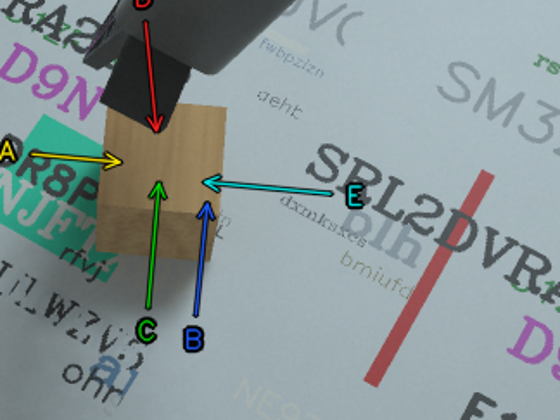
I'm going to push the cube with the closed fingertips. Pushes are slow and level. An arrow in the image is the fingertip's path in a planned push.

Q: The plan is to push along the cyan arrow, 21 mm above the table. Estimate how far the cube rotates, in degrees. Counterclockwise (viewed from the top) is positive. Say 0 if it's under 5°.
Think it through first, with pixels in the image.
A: The push goes from (330, 193) to (205, 182).
In the image, it goes mostly left.
The center of mass is at (159, 180).
The push's line passes through the center of mass.
Pushing left, through the center of mass, slides it with almost no turn.
Answer: 0
